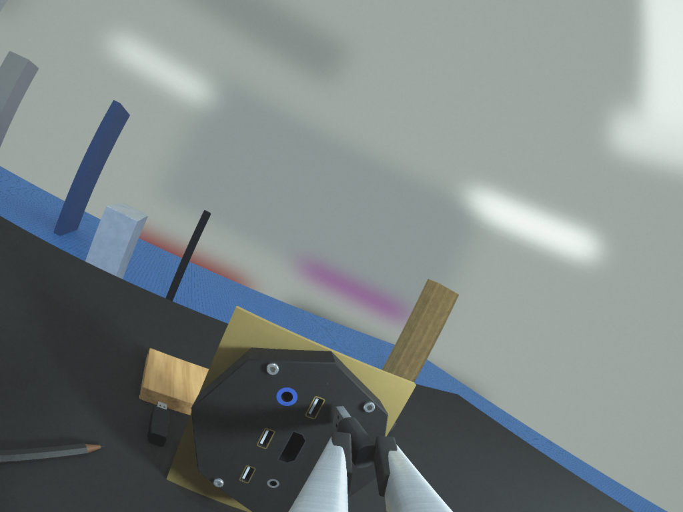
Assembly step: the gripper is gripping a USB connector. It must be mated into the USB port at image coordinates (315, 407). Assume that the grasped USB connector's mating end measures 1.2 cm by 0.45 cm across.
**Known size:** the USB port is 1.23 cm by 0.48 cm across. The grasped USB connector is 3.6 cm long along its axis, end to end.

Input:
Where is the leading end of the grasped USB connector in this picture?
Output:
(337, 415)
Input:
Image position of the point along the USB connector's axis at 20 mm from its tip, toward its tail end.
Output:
(352, 437)
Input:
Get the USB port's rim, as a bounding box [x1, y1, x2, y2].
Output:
[306, 396, 324, 418]
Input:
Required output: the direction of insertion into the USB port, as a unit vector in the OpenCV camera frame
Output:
[-0.15, -0.05, 0.99]
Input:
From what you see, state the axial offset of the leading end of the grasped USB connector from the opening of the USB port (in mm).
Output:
3
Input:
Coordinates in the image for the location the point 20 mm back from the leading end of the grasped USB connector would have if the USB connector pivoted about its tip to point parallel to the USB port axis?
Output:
(343, 435)
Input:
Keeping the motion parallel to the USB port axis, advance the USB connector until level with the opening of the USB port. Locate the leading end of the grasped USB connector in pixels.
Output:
(336, 412)
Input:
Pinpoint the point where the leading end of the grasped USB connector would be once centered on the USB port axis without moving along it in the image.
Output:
(315, 410)
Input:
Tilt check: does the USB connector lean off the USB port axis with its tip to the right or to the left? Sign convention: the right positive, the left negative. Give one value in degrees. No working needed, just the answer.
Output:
-11
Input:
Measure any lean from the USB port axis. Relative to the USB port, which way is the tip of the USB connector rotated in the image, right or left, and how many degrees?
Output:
Left, 11 degrees
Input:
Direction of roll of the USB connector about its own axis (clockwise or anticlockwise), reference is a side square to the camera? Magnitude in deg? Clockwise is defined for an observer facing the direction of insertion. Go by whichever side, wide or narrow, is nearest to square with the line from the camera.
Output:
35° clockwise
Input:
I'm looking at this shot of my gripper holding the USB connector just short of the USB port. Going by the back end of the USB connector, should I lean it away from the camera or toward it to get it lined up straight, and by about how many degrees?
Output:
Toward the camera, 8°
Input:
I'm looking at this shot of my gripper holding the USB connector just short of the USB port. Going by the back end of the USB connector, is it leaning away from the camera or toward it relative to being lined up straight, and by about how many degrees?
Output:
Away from the camera, 8°
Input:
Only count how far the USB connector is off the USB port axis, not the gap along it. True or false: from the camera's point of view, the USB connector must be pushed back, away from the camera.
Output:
False
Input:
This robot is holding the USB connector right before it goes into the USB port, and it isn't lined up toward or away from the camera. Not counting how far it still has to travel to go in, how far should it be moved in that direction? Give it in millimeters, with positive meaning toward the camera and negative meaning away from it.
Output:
+6 mm
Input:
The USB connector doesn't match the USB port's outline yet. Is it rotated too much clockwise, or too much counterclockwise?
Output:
It's rotated too much counterclockwise.
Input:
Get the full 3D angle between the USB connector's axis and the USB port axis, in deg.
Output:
14
